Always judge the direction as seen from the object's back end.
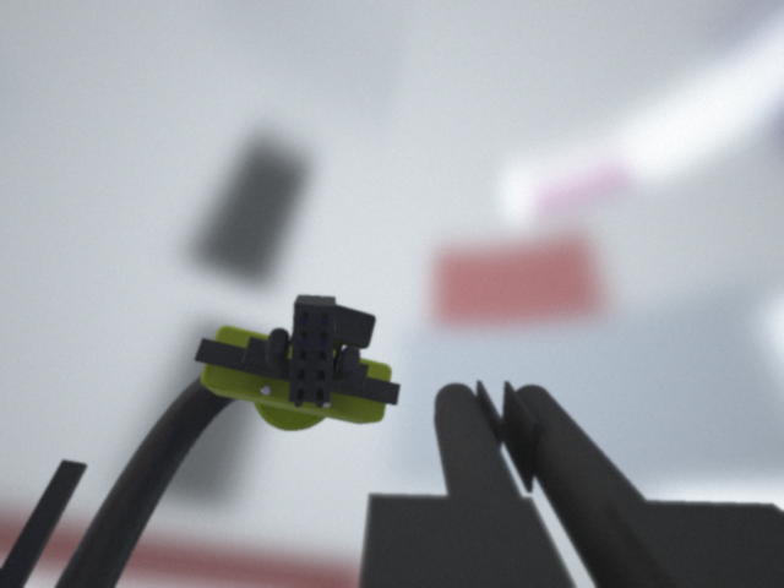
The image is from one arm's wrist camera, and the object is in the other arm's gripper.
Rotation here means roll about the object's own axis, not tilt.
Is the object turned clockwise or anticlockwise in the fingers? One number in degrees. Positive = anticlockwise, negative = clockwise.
-12
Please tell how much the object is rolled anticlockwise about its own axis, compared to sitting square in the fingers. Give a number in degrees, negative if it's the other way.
-12
